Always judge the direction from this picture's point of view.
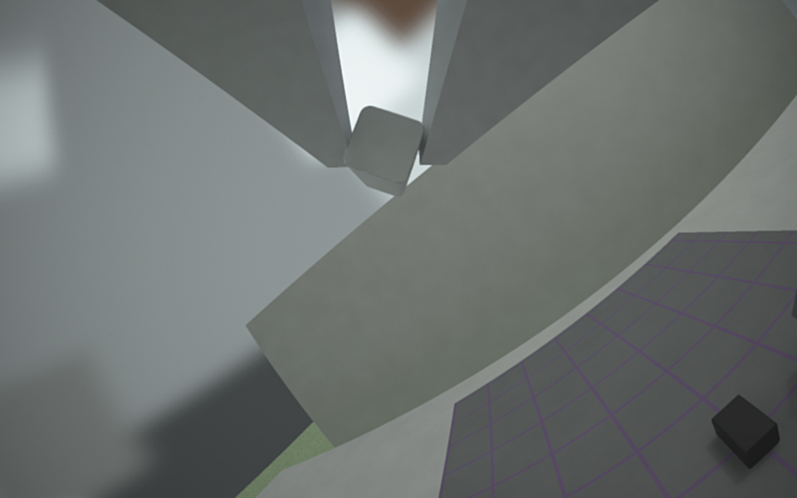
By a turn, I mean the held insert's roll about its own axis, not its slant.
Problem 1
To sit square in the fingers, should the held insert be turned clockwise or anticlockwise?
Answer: anticlockwise
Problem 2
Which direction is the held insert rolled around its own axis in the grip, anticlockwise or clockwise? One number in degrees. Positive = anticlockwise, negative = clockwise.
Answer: -21
